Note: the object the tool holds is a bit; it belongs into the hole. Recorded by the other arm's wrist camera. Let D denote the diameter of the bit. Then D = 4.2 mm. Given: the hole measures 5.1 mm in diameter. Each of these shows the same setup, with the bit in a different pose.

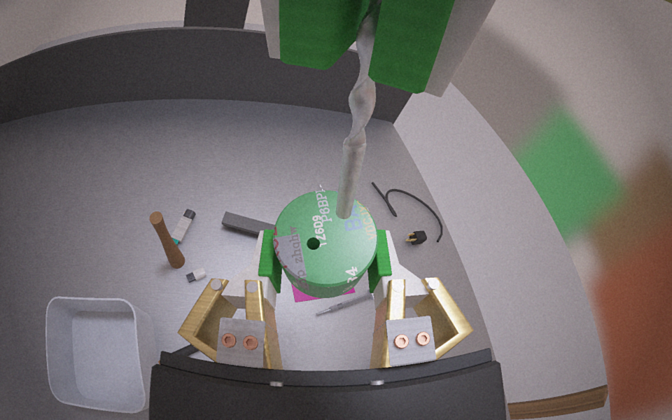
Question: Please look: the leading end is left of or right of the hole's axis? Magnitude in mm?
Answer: right, 8.6 mm

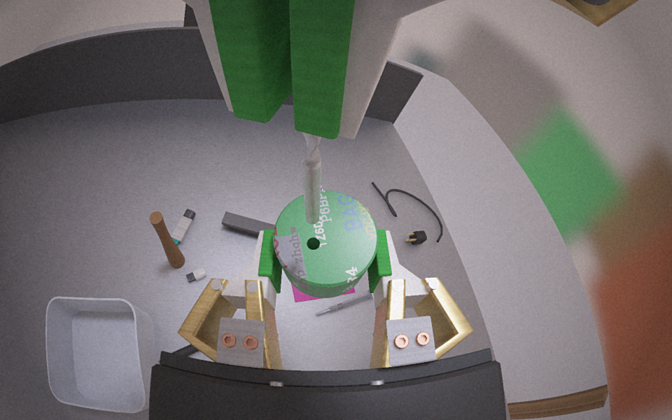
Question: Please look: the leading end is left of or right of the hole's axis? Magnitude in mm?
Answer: 0.0 mm

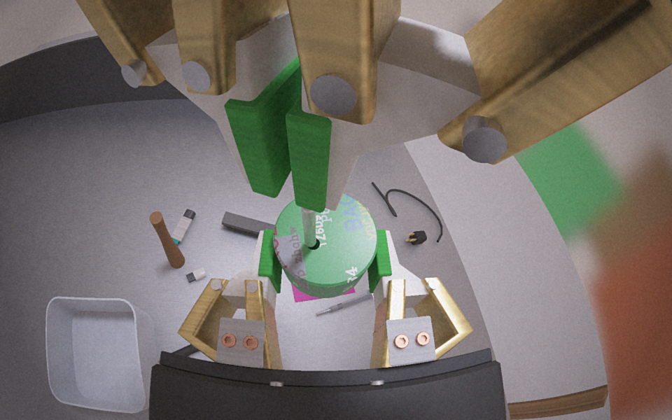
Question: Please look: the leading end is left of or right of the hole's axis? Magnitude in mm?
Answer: left, 1.1 mm

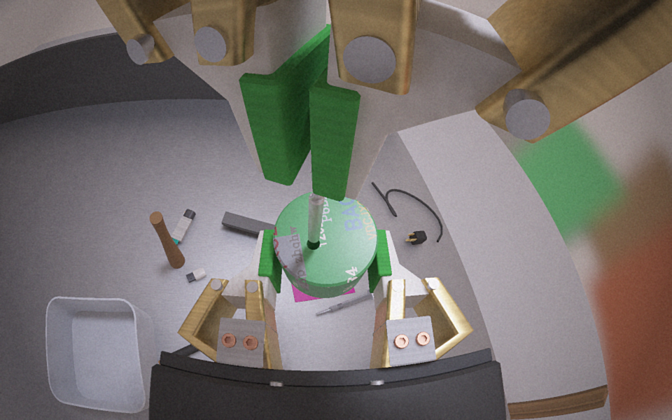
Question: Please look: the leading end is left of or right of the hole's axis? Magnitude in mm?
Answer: right, 0.2 mm

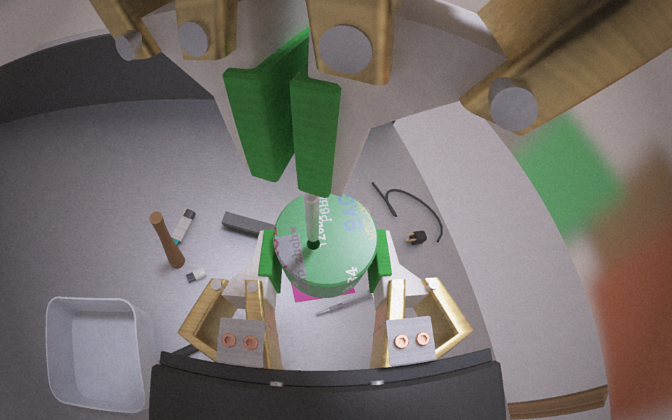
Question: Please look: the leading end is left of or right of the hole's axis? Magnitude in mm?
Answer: 0.0 mm

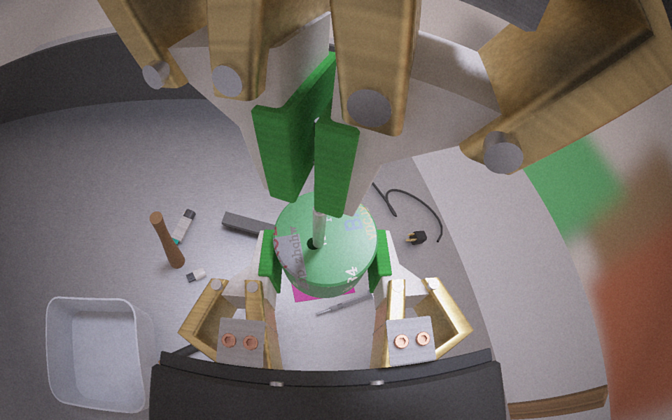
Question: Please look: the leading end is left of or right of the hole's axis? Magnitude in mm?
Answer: right, 1.9 mm
